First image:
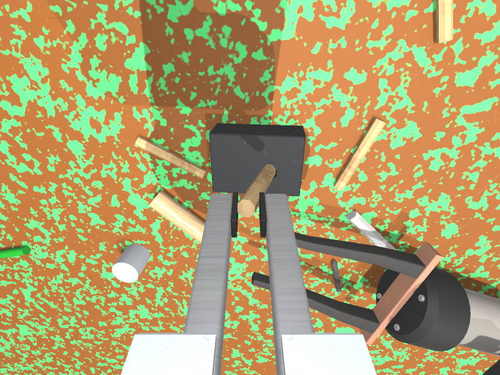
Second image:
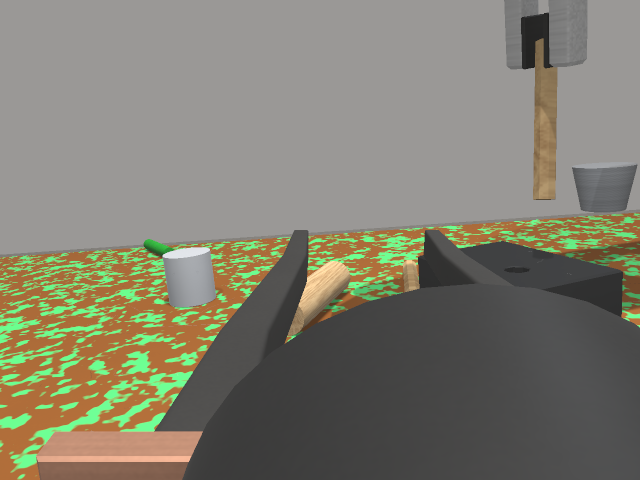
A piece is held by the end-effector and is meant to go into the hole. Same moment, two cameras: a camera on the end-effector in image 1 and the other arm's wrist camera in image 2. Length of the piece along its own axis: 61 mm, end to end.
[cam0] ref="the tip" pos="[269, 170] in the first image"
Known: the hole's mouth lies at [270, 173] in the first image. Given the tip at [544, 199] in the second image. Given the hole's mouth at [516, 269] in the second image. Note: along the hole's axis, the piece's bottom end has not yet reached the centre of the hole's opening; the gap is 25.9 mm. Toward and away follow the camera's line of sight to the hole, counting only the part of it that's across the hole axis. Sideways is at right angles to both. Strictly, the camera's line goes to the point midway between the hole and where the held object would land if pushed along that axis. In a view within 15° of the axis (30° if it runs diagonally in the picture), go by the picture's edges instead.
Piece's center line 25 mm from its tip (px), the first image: [261, 182]
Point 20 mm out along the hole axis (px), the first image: [269, 185]
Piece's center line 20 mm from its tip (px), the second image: [545, 148]
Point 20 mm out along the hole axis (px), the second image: [516, 219]
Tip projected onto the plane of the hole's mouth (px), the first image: [270, 155]
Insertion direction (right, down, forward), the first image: [0.10, -0.46, 0.88]
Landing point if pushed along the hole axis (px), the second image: [544, 263]

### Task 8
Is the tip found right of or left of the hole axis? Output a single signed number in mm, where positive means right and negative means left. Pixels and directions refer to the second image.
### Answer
10.2

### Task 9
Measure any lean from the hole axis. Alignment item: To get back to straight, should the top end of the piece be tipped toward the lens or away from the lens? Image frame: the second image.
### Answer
The top end should be tipped 11° toward the lens.

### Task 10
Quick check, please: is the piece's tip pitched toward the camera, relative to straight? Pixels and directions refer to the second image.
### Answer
Yes

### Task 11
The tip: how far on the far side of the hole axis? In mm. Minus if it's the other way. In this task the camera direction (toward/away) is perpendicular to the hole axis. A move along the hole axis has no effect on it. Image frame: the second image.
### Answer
9.4

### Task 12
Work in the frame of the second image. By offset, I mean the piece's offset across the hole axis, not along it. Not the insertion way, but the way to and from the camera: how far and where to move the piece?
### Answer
9.4 mm closer to the camera

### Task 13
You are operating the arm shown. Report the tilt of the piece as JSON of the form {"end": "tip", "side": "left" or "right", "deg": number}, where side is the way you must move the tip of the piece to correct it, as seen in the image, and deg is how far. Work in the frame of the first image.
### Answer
{"end": "tip", "side": "left", "deg": 8}

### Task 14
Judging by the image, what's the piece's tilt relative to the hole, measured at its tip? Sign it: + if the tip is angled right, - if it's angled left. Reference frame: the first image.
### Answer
8°

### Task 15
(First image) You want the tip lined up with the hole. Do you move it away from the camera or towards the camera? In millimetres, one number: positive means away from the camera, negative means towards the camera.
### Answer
13.9

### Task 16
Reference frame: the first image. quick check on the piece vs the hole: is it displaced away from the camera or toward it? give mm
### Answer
toward the camera, 13.9 mm
